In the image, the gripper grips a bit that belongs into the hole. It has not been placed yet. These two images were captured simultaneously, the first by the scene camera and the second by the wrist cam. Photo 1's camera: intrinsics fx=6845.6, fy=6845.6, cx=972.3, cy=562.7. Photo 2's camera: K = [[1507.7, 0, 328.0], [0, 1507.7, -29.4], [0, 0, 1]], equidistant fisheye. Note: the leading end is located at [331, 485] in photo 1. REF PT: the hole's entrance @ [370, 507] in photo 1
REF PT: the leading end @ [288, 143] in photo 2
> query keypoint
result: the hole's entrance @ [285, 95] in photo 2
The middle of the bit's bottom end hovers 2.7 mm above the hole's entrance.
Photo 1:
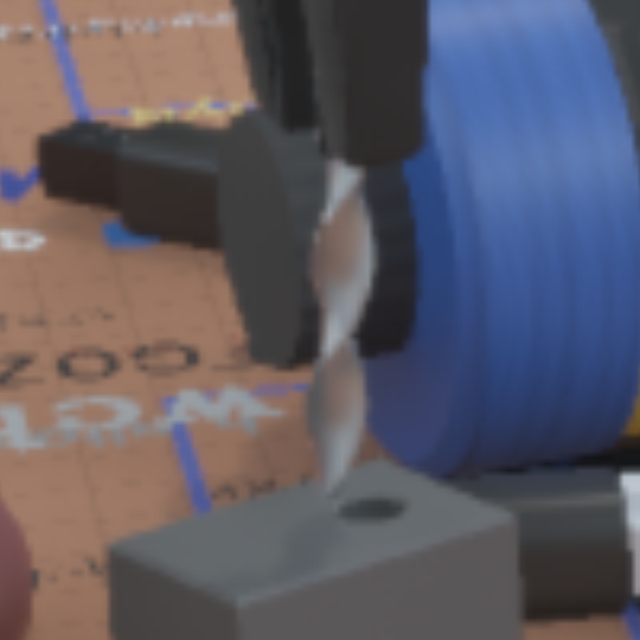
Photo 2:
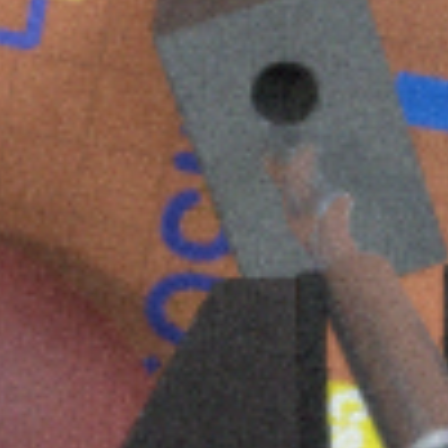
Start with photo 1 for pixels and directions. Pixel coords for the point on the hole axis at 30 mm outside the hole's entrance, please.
[354, 180]
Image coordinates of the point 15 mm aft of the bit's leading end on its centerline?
[338, 326]
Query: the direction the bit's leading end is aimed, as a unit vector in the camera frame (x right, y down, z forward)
[-0.08, 0.90, 0.42]
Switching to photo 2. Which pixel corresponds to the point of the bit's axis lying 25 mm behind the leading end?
[338, 247]
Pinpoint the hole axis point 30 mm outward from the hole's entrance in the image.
[307, 238]
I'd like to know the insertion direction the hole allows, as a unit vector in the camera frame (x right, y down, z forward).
[-0.08, -0.26, 0.96]
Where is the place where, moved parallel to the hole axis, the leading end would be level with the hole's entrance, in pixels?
[286, 131]
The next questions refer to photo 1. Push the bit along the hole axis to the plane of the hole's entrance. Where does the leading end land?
[332, 514]
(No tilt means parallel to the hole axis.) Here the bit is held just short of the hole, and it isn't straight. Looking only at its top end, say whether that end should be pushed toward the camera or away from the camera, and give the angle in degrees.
Away from the camera, 4°
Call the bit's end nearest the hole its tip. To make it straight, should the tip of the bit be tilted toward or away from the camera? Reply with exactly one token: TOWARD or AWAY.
TOWARD
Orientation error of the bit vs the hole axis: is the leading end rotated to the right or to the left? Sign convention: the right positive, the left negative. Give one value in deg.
-5
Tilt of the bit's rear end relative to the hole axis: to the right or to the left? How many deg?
5 degrees right
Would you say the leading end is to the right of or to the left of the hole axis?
Left
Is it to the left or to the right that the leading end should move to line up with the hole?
Right
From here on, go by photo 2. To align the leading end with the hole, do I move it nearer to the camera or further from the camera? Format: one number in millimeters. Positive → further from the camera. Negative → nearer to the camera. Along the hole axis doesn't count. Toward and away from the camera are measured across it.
-3.5
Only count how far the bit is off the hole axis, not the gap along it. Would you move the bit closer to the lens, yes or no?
Yes
